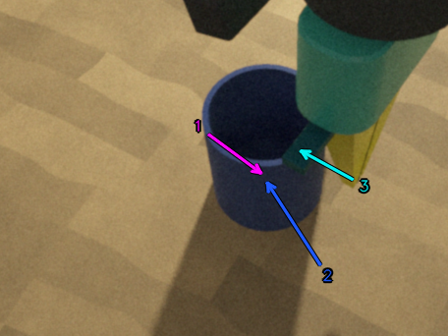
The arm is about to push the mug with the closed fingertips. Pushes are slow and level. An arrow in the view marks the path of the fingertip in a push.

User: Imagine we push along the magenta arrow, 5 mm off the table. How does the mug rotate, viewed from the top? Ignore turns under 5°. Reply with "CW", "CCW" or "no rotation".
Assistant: CCW
